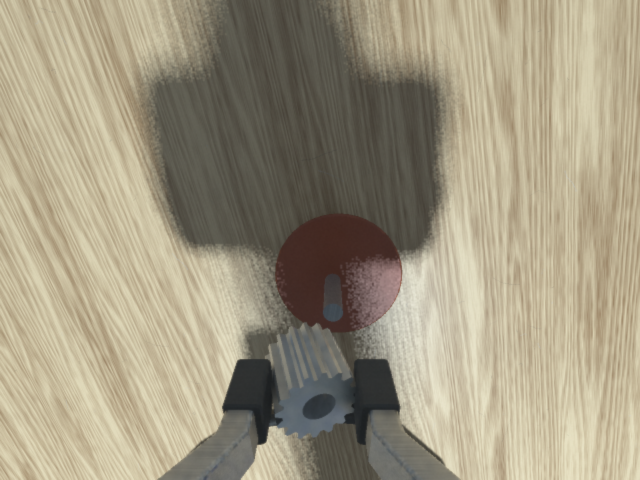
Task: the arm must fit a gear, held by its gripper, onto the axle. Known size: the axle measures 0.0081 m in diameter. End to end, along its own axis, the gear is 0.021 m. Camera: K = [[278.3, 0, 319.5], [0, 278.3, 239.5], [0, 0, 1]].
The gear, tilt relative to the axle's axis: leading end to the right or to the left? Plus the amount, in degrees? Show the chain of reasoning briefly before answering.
Leading end at (301, 352)
20 mm back along its center line: (317, 402)
If it were straight, that would be at (294, 397)
The difference has a component of 23.6 px to the right
At about 3.51 px/mm, that's 23.6 / 3.51 = 6.7 mm
Its back end leans asin(6.7 / 20) = 20° that way, so its leading end points to the left
Answer: 20° left
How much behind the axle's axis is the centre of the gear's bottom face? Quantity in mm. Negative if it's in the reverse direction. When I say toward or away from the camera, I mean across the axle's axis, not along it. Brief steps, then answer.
Leading end at (301, 352), axle at (332, 312)
Gap along the axis ≈ 17.9 mm
Pushed straight on, it lands at (306, 324)
Its miss has a component of 13.9 px away from the viewer
Scale that way ≈ 2.18 px/mm
Offset = 13.9 / 2.18 = 6.4 mm
Answer: 6.4
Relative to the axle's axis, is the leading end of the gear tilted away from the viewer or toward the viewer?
toward
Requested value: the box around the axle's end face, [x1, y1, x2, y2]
[323, 303, 342, 321]
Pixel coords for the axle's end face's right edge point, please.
(342, 313)
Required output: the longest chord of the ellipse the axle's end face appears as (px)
20
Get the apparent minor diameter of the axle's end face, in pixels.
18
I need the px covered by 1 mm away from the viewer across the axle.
2.2
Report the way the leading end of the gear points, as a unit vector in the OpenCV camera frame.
[-0.29, -0.36, 0.88]
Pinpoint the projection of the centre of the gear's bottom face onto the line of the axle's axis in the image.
(333, 338)
